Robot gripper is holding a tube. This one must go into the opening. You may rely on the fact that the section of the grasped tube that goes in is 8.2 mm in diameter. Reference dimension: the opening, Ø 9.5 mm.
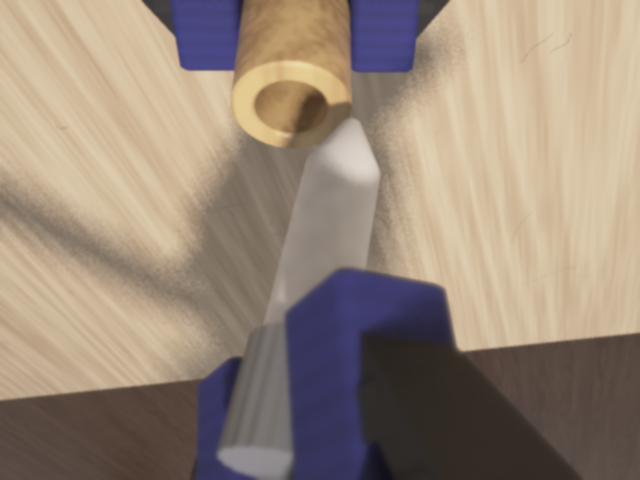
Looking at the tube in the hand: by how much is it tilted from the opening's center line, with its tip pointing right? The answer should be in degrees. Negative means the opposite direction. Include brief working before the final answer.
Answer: Tip at (352, 124)
30 mm back along its center line: (302, 363)
If it were straight, that would be at (356, 374)
The difference has a component of 54.8 px left
At about 11.28 px/mm, that's 54.8 / 11.28 = 4.9 mm
Its back end leans asin(4.9 / 30) = 9° that way, so its tip points right
Final answer: 9
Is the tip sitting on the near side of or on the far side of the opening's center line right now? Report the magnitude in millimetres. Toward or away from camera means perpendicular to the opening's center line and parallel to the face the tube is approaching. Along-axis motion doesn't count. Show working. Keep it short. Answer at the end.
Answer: Tip at (352, 124), opening at (291, 110)
Gap along the axis ≈ 6.6 mm
Pushed straight in, it lands at (351, 84)
Its miss has a component of 27.3 px to the near side
Scale that way ≈ 5.87 px/mm
Offset = 27.3 / 5.87 = 4.7 mm
Final answer: 4.7 mm to the near side
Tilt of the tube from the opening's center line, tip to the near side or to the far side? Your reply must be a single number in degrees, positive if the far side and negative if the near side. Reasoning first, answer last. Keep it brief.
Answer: If it were straight, the tube would be seen about 47° from end-on
It's seen about 44° from end-on
Its back end leans 47 - 44 = 3° to the near side, so its tip points to the far side
Final answer: 3
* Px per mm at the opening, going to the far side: 5.6
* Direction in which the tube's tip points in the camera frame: [0.18, -0.80, 0.57]
